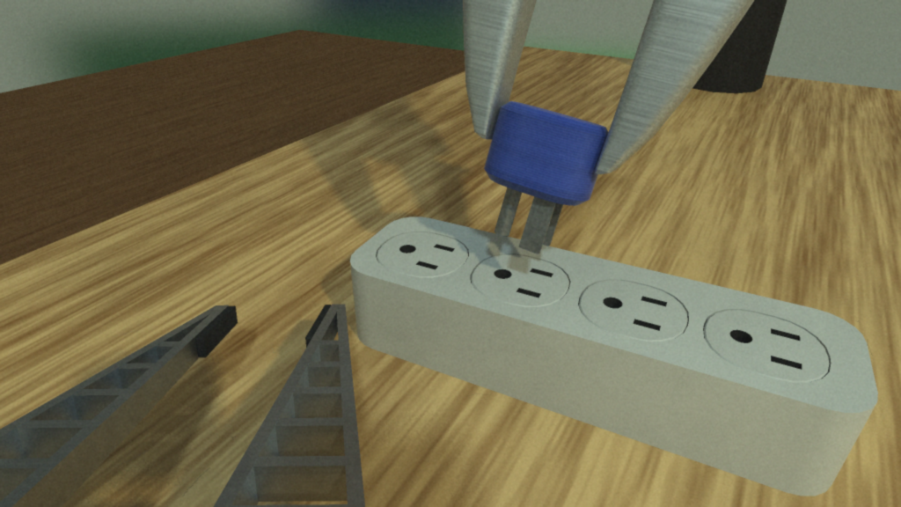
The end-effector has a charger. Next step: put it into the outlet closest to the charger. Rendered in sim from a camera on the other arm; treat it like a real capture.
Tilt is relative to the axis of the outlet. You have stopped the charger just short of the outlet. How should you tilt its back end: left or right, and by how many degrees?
Left, 12°
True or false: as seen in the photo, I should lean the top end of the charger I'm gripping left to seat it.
True
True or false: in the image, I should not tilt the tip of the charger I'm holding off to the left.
True
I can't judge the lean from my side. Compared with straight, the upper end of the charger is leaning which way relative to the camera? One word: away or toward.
away
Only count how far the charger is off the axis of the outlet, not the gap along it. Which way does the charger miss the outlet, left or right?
left
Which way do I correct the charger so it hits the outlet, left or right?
right
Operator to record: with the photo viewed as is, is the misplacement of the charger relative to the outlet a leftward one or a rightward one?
Leftward
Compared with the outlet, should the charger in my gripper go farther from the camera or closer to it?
It should go farther from the camera.
